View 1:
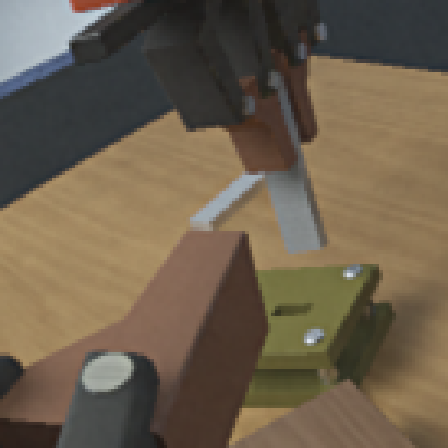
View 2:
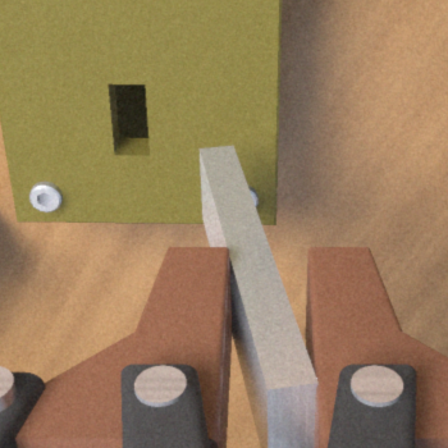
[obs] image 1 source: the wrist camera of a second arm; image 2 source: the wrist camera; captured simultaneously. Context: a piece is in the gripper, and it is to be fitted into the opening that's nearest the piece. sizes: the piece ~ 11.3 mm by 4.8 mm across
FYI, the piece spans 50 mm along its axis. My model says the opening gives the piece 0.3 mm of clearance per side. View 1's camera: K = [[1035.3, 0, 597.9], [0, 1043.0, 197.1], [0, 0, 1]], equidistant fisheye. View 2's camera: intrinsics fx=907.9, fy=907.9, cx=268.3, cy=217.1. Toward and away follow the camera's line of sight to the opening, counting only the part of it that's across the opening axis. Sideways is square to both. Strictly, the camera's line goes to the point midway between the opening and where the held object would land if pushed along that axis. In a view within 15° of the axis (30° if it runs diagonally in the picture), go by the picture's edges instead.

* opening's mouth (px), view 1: (291, 309)
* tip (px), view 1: (308, 248)
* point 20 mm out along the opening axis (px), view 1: (268, 249)
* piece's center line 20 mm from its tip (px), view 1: (288, 181)
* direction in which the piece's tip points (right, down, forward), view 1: [0.20, 0.93, 0.29]
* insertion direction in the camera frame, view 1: [0.18, 0.86, 0.48]
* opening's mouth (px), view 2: (129, 120)
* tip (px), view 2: (217, 182)
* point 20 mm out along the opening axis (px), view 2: (110, 193)
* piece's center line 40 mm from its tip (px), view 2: (272, 365)
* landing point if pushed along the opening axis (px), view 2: (221, 143)
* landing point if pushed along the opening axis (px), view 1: (320, 281)

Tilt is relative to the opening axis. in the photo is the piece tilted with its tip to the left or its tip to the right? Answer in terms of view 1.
left

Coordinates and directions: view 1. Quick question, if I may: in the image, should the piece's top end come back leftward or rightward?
It should come back 3.3° leftward.

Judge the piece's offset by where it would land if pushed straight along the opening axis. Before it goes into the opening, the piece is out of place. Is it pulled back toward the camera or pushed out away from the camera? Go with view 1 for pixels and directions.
Pushed out

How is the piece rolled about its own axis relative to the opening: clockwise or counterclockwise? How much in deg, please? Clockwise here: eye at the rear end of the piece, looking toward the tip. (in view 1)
counterclockwise, 0.9°

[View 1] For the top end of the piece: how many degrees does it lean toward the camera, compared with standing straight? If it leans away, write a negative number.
-10.9°

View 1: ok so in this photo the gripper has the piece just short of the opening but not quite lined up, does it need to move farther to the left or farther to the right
farther to the left

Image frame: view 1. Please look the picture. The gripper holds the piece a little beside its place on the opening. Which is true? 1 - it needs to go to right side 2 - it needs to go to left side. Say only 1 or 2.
2

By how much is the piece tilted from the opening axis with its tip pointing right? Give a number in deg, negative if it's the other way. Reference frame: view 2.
-10.0

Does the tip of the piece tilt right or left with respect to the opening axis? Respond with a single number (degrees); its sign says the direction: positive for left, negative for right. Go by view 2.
10.0
